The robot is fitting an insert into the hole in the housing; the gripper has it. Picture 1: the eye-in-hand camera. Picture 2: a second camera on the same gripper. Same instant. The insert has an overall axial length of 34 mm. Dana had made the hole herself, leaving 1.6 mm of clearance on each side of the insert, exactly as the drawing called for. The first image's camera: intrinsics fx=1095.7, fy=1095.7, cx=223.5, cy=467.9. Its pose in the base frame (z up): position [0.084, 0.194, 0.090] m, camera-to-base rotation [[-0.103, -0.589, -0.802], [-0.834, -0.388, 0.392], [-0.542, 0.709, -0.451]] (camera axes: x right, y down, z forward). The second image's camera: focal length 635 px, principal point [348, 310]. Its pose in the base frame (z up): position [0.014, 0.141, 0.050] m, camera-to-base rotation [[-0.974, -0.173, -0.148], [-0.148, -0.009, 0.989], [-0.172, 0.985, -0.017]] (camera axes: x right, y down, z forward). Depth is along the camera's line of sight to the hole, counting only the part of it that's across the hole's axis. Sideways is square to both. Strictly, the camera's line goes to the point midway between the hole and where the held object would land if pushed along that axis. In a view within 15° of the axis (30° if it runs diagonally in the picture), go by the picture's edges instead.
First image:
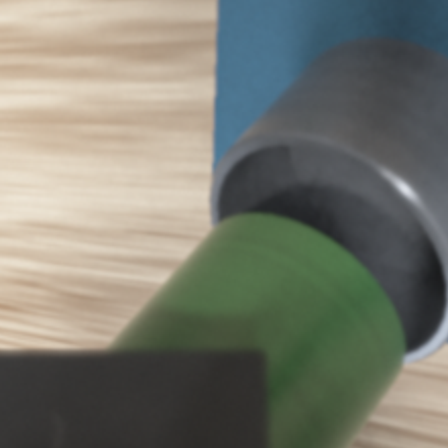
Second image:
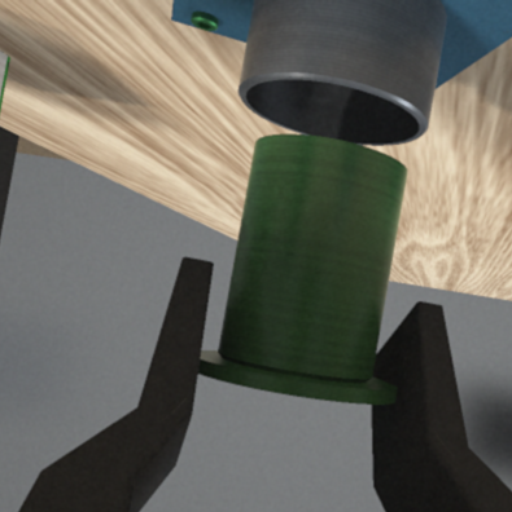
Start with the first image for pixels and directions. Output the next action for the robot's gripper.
It's lined up and straight, so guide it straight in.
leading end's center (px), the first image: [298, 312]
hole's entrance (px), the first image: [327, 259]
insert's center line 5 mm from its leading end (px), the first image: [271, 345]
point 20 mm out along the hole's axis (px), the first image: [218, 396]
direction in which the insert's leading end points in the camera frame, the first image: [0.54, -0.71, 0.45]
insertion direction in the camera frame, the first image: [0.54, -0.71, 0.45]
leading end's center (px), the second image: [331, 160]
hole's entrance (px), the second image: [333, 115]
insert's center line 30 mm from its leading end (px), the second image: [296, 357]
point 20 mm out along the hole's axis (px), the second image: [309, 246]
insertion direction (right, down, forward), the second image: [0.17, -0.98, 0.02]
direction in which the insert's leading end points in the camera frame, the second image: [0.17, -0.98, 0.02]
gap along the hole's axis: 6.8 mm
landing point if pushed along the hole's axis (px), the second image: [339, 115]
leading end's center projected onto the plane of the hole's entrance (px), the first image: [333, 268]
